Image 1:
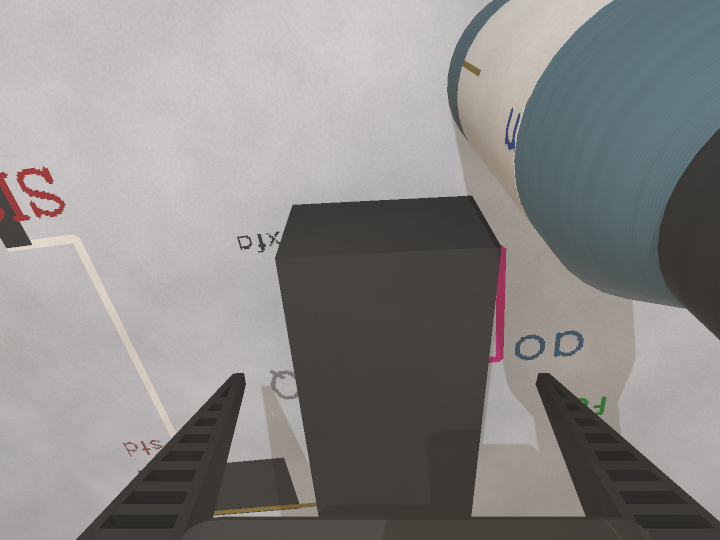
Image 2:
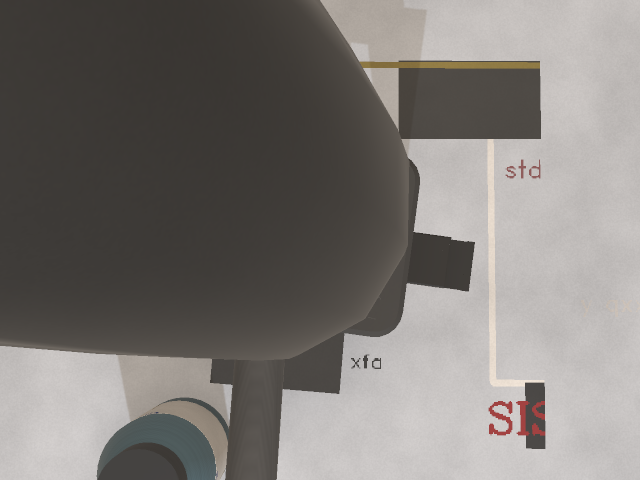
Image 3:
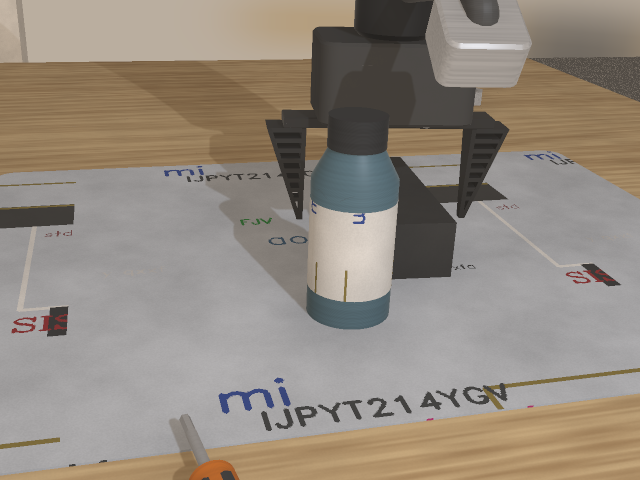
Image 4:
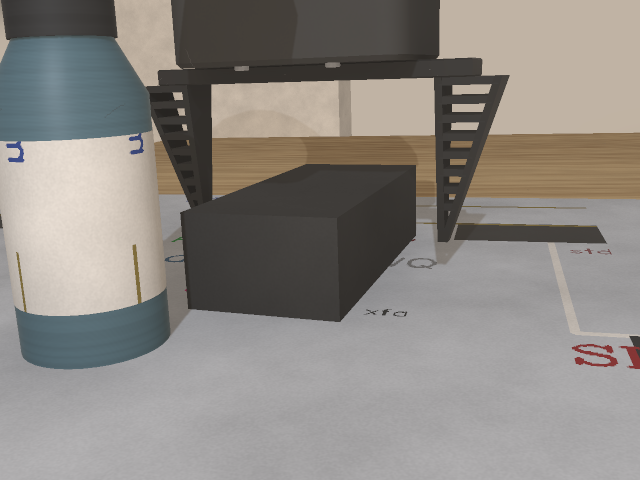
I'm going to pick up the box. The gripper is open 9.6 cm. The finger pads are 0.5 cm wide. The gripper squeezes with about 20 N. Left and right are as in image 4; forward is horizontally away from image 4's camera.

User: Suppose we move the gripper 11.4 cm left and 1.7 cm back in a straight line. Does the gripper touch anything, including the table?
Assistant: Yes.
